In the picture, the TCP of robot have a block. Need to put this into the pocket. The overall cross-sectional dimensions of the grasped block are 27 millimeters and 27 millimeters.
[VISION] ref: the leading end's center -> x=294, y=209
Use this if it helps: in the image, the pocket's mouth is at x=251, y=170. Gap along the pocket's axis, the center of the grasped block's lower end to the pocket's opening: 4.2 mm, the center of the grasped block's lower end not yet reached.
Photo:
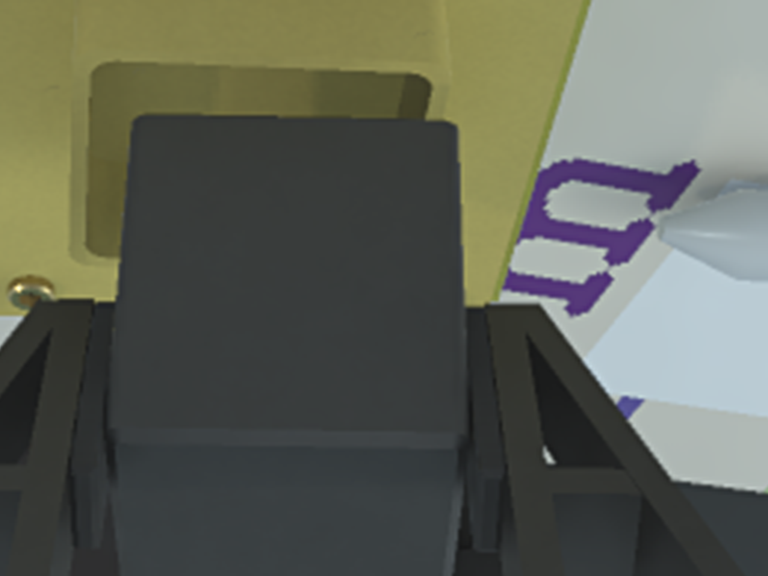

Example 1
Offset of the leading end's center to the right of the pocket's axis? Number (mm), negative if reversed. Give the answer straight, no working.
3.7

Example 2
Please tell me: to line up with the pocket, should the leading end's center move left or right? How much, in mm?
left, 3.7 mm

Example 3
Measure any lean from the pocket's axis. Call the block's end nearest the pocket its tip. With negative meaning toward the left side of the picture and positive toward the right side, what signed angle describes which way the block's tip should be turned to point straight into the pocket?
-3°

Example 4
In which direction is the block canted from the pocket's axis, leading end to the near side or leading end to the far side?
far side

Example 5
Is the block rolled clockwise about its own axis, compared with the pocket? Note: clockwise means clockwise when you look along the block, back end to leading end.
no

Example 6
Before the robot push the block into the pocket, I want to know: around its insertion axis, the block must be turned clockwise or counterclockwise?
Clockwise

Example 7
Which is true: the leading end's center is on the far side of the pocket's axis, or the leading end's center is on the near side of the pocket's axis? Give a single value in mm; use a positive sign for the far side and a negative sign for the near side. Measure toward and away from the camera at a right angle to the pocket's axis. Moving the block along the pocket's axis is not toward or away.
0.2
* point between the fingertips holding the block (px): x=289, y=339
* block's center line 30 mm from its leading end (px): x=286, y=514
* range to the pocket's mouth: 18.9 cm
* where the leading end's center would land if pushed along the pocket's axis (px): x=293, y=170
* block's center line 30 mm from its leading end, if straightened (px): x=305, y=519
